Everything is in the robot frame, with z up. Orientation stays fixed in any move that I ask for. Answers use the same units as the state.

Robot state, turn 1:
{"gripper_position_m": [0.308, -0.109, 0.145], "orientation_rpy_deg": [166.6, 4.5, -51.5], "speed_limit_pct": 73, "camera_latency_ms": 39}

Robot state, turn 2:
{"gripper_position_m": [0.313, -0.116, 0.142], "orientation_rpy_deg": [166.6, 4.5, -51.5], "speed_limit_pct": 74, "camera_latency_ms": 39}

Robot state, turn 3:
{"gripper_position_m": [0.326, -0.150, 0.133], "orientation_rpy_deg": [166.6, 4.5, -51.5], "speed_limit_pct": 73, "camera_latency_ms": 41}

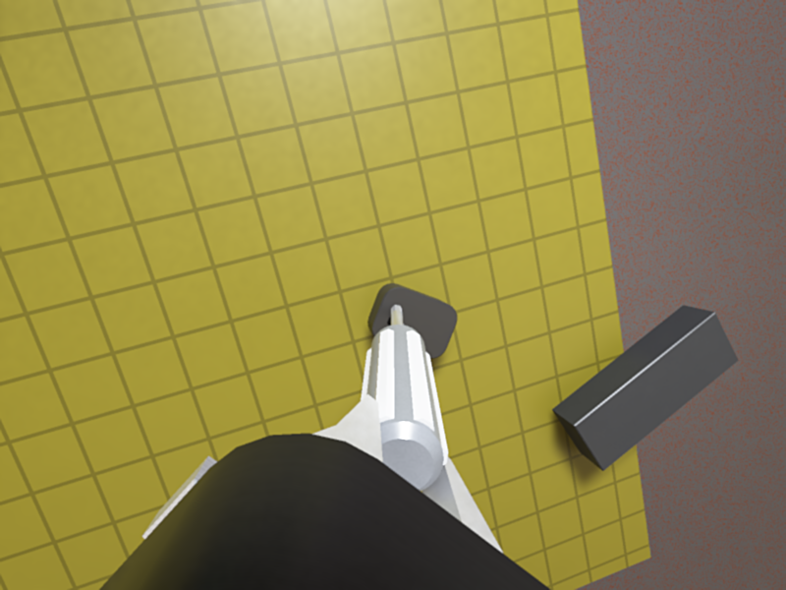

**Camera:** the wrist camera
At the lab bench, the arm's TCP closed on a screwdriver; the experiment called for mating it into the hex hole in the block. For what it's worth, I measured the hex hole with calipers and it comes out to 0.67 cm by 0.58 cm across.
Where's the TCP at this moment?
[0.326, -0.150, 0.133]
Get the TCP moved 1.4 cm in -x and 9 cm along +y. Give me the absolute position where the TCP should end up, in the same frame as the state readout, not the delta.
[0.312, -0.060, 0.133]
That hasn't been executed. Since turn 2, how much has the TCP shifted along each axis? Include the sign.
[0.013, -0.034, -0.009]
